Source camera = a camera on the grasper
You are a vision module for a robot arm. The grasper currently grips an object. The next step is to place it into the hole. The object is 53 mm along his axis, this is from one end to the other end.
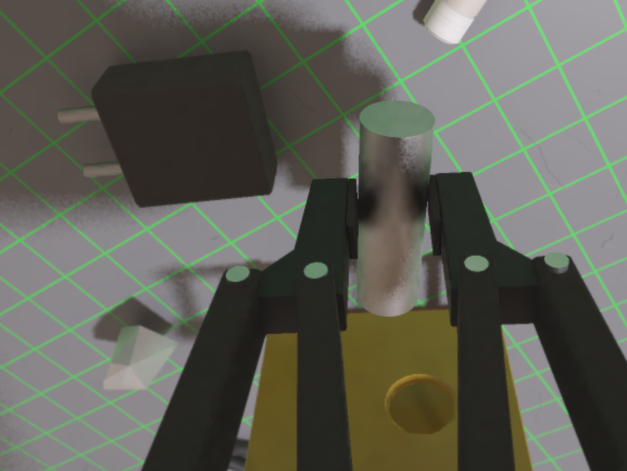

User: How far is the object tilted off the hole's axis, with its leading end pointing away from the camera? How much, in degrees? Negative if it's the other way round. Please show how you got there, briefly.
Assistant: If it were straight, the object would be seen about 46° from end-on
It's seen about 46° from end-on
Its rear end leans 46 - 46 = 0°
Answer: 0

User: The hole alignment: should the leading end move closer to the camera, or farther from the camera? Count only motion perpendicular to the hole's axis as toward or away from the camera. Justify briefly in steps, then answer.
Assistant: Leading end at (387, 293), hole at (421, 403)
Gap along the axis ≈ 30.7 mm
Pushed straight in, it lands at (391, 368)
Its miss has a component of 35.1 px farther from the camera
Scale that way ≈ 2.83 px/mm
Offset = 35.1 / 2.83 = 12.4 mm
Answer: closer

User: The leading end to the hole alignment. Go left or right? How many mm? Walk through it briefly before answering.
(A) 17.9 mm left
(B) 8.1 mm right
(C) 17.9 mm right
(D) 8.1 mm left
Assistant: Leading end at (387, 293), hole at (421, 403)
Gap along the axis ≈ 30.7 mm
Pushed straight in, it lands at (391, 368)
Its miss has a component of 28.2 px left
Scale that way ≈ 3.47 px/mm
Offset = 28.2 / 3.47 = 8.1 mm
Answer: B

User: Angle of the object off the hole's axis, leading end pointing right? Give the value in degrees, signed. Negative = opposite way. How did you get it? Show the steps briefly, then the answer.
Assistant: Leading end at (387, 293)
50 mm back along its center line: (396, 131)
If it were straight, that would be at (377, 131)
The difference has a component of 18.9 px right
At about 4.51 px/mm, that's 18.9 / 4.51 = 4.2 mm
Its rear end leans asin(4.2 / 50) = 5° that way, so its leading end points left
Answer: -5

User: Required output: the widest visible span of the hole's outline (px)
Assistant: 66

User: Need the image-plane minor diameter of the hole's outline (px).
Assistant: 55

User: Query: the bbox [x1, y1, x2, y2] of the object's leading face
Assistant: [356, 273, 417, 316]

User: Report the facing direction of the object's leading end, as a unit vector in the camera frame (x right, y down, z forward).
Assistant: [-0.03, 0.80, 0.60]

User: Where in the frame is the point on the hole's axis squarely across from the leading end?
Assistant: (419, 327)
